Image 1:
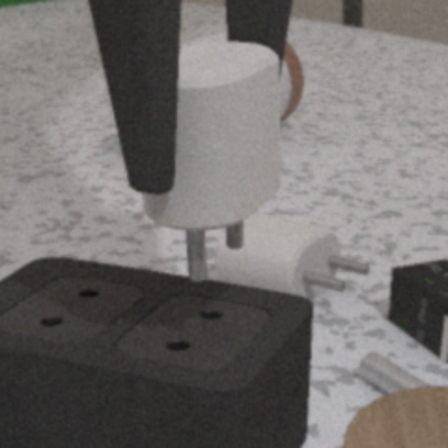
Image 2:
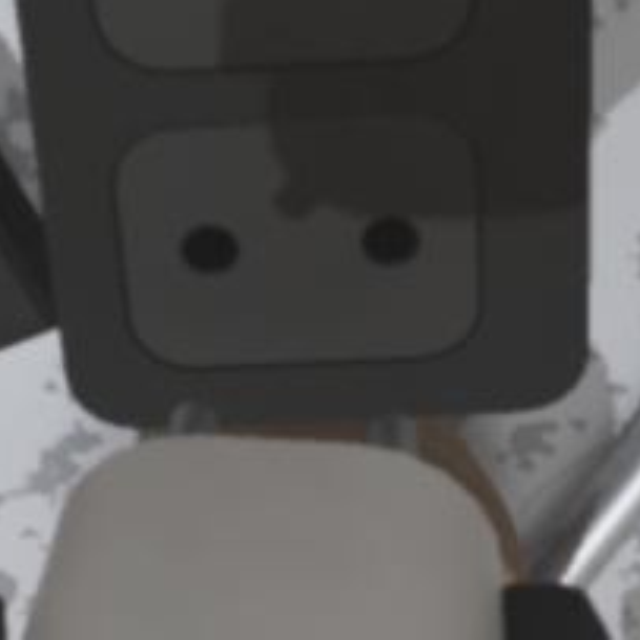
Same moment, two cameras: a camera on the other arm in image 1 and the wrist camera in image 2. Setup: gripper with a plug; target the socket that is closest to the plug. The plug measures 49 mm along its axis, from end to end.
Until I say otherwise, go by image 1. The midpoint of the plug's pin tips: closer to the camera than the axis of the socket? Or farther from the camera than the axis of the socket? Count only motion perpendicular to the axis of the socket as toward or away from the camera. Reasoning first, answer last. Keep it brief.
Image 1: tip at (217, 262), socket at (195, 329)
Image 2: tip at (294, 422), socket at (300, 246)
Let g be the gap along the axis, d the offset away from image 1's camera, and s the offset to the right in image 1
s ≈ 5.6 mm
In image 1 it looks 15.9 mm out along the axis: 0.9 g + 0.44 d - 0.01 s = 15.9
In image 2 it looks -0.2 mm across the axis (right is positive): 0.87 d + 0.49 s = -0.2
Solving: g = 19.4 mm, d = -3.4 mm
So: closer

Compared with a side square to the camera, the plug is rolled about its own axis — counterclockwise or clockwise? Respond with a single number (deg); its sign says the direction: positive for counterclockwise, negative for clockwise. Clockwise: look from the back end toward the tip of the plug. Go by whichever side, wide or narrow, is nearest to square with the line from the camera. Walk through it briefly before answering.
Across its tip, its midline runs from (209, 260) to (225, 263)
Square to the camera, that would run from (208, 262) to (225, 261)
So it's rolled about 29° clockwise
So: -29

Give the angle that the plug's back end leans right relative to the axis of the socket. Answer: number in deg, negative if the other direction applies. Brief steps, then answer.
Tip at (217, 262)
30 mm back along its center line: (211, 142)
If it were straight, that would be at (215, 140)
The difference has a component of 4.4 px left
At about 4.49 px/mm, that's 4.4 / 4.49 = 1.0 mm
Its back end leans asin(1.0 / 30) = 2° that way, so its tip points right
So: -2

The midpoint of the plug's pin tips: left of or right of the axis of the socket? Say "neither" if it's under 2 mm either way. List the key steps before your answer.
Tip at (217, 262), socket at (195, 329)
Gap along the axis ≈ 19.4 mm
Pushed straight in, it lands at (217, 335)
Its miss has a component of 22.7 px right
Scale that way ≈ 4.04 px/mm
Offset = 22.7 / 4.04 = 5.6 mm
So: right

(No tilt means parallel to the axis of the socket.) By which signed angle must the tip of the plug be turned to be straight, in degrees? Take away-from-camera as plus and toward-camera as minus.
-4°

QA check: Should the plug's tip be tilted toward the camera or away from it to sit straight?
The tip should be tilted 4° toward the camera.

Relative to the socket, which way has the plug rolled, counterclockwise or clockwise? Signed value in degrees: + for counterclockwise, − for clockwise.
-4

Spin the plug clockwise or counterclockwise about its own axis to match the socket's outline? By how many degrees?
counterclockwise, 4°
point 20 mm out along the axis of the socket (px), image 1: (193, 255)
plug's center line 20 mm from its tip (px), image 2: (273, 584)
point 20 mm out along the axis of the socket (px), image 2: (298, 369)
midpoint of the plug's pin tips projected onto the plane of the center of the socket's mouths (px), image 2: (297, 298)
